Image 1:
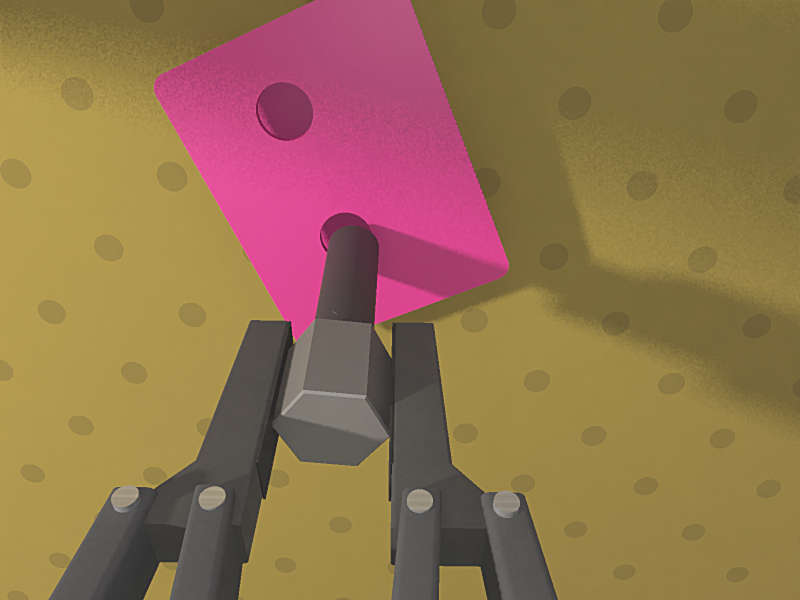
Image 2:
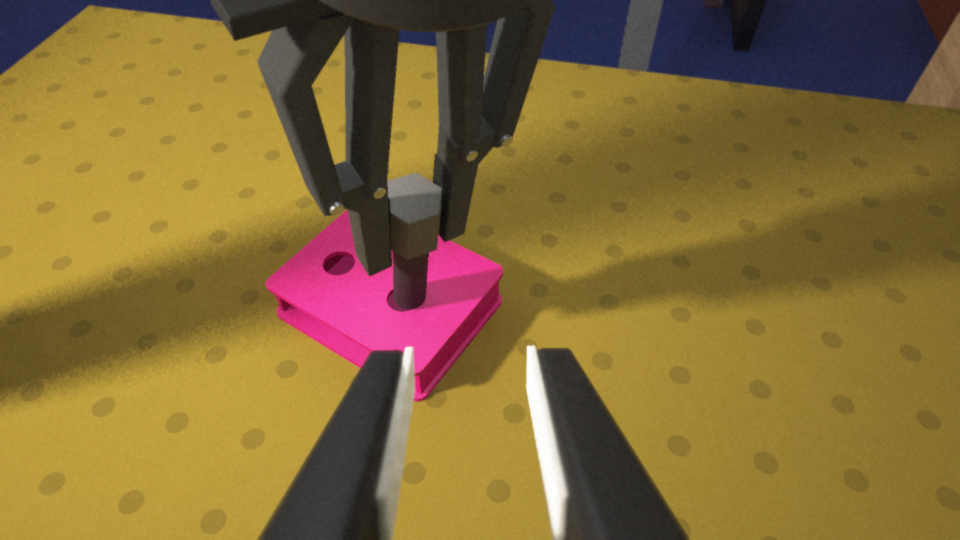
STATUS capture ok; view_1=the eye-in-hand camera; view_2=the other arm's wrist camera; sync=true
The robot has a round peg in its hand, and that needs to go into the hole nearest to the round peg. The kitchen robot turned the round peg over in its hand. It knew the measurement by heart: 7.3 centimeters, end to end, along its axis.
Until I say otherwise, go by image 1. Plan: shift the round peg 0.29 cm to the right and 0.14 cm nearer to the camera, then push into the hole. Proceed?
No. That move goes the wrong way. Swing the round peg's tail end 3 degrees to the left and 10 degrees nearer to the camera, pivoting on its tip. Shift the round peg 0.29 cm to the left and 0.14 cm nearer to the camera. Then guide it straight in.
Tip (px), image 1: (353, 247)
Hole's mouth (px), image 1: (346, 237)
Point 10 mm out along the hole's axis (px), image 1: (343, 249)
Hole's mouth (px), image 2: (403, 298)
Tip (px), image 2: (409, 295)
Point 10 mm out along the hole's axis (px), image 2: (401, 284)
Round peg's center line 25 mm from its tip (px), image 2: (410, 266)
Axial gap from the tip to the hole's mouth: 0.29 cm
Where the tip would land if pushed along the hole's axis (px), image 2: (410, 298)
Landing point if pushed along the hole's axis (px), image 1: (354, 243)
